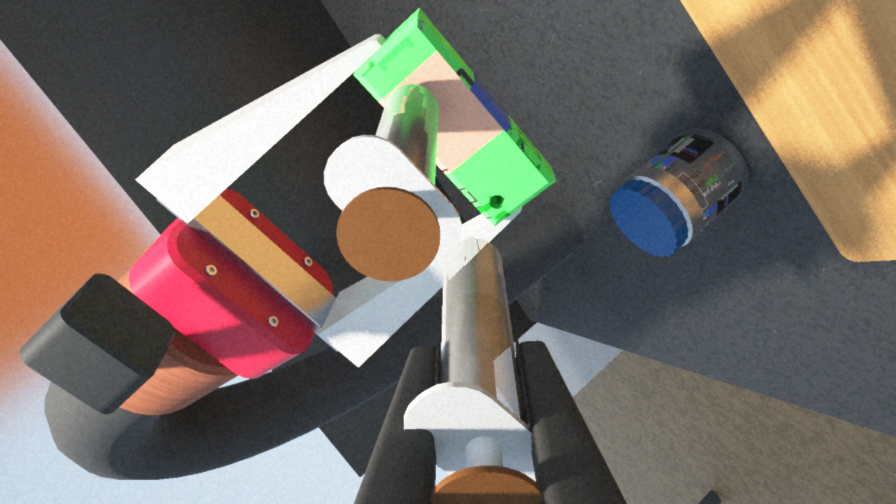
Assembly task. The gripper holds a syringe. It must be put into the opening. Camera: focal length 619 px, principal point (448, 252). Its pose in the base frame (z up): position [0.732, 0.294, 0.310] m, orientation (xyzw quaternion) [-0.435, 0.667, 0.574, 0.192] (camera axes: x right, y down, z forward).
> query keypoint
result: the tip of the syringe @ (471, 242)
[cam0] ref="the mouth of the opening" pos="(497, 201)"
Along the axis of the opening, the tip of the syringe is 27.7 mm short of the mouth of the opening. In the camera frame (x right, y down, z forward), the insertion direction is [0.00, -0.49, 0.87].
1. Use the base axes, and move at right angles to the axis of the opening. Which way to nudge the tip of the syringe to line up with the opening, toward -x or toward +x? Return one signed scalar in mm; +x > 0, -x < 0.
-4.3

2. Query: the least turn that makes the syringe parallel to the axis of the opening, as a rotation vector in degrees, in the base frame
[0, 0, -1]

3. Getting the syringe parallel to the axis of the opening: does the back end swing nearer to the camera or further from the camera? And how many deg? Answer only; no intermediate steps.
0.9° further
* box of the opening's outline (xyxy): [489, 194, 504, 209]

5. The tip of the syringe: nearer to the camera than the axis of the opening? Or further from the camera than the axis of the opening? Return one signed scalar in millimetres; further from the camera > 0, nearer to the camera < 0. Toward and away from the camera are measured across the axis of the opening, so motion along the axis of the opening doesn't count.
0.2
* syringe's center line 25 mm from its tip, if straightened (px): (474, 284)
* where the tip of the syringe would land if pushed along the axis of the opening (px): (469, 205)

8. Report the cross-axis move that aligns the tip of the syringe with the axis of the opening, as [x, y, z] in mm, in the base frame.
[-4.3, -4.2, -8.0]
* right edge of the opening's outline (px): (504, 201)

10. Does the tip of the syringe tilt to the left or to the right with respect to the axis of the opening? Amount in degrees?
0.1° right
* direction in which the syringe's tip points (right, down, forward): [0.01, -0.47, 0.88]
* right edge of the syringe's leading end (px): (477, 241)

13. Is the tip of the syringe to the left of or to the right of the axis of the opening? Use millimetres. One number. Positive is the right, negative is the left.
-10.0

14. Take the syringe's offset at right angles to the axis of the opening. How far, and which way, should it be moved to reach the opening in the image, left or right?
10.0 mm right
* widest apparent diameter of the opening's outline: 16 px
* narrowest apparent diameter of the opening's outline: 14 px
